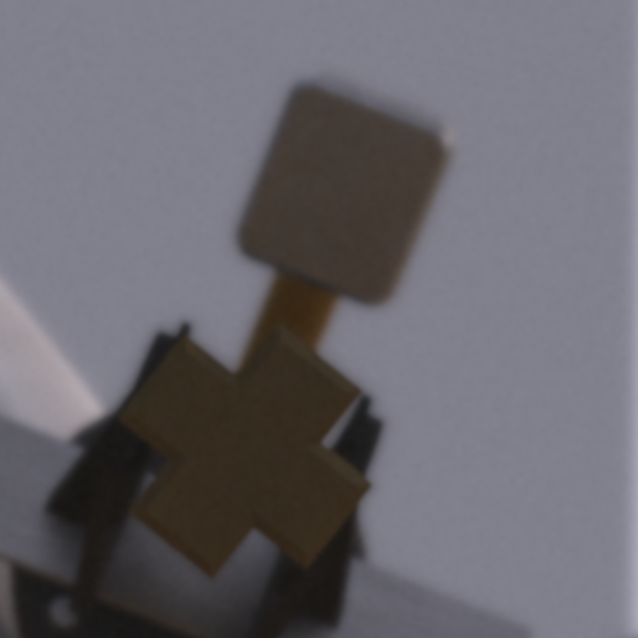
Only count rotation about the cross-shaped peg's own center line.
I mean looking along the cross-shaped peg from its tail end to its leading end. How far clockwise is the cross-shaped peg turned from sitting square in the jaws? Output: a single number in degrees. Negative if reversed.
-16.6
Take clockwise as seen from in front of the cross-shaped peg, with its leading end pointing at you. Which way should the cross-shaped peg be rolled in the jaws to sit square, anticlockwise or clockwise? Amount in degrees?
Anticlockwise, 16.6°
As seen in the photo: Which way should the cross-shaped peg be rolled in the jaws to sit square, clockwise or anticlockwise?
Anticlockwise
